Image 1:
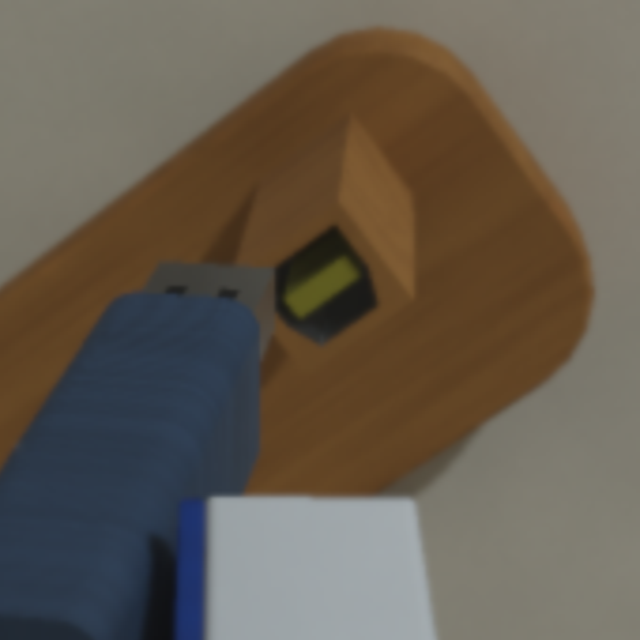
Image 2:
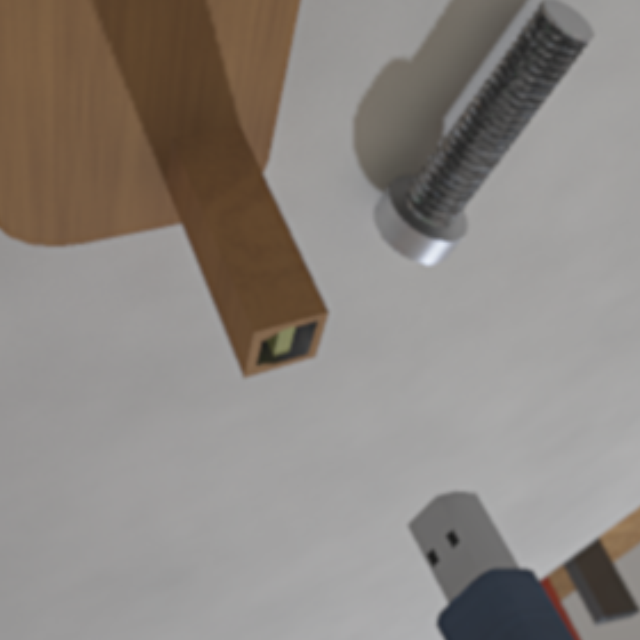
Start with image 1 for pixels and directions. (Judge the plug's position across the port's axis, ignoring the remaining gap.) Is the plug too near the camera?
Yes
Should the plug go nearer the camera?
No
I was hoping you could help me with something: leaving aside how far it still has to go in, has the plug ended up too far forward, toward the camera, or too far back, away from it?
forward
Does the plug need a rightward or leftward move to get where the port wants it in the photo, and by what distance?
Rightward, 7.3 mm
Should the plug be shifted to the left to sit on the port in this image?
No
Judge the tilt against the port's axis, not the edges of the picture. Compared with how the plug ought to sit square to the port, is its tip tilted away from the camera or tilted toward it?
Toward it
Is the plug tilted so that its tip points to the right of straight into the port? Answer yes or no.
yes
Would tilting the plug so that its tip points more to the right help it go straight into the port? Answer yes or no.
no
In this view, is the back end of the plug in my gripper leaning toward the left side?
Yes
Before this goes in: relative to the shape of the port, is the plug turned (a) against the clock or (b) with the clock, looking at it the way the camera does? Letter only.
b
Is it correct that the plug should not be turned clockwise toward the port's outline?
Yes
